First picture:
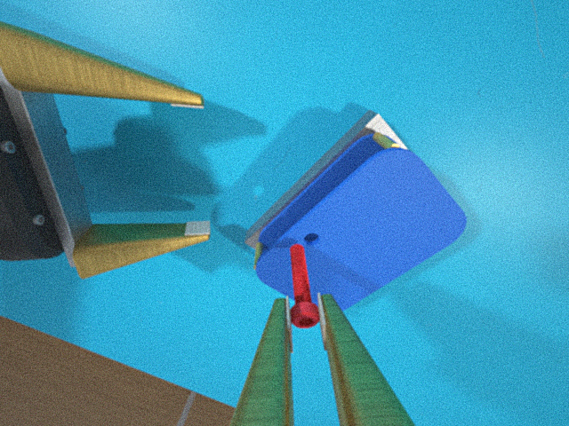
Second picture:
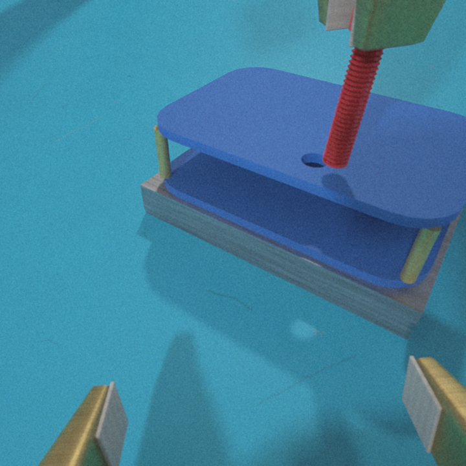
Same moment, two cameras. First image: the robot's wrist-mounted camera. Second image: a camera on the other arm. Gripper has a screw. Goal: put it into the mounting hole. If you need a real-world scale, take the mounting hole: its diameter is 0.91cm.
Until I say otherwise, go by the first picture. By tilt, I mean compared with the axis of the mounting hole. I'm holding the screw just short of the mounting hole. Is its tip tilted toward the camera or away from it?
Toward the camera.
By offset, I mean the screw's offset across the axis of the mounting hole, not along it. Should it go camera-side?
Yes.
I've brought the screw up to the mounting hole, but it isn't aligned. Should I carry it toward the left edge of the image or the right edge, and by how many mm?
The right edge, 9.2 mm
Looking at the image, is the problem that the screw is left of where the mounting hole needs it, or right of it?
It's left of it.
